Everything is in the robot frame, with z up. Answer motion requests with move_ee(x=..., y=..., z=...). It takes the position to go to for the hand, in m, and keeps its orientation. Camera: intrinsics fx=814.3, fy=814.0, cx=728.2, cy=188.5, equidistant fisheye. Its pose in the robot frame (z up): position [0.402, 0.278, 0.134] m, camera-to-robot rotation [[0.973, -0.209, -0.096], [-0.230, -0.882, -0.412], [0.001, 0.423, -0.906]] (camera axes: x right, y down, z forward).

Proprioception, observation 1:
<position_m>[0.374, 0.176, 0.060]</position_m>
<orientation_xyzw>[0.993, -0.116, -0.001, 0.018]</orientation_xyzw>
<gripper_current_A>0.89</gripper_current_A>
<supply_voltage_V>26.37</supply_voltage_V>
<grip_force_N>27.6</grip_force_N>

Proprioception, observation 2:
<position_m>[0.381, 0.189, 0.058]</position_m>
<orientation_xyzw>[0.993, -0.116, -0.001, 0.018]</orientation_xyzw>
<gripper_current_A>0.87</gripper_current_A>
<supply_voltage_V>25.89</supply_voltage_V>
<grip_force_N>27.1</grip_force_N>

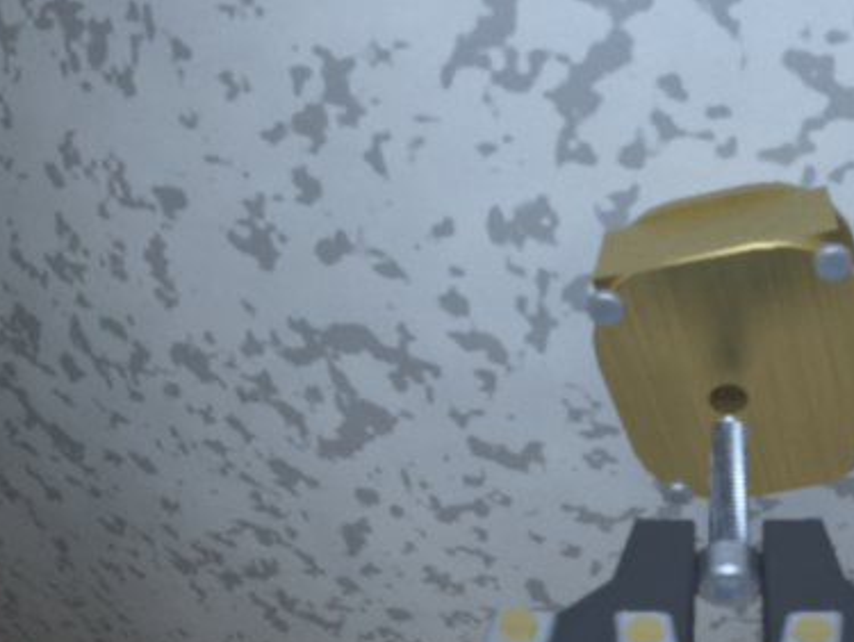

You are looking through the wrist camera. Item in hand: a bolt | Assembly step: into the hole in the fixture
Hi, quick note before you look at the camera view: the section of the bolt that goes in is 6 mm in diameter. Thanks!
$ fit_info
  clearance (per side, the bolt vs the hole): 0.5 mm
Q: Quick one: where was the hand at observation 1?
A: [0.374, 0.176, 0.060]
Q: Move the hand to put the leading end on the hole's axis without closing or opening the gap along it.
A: move_ee(x=0.381, y=0.188, z=0.058)
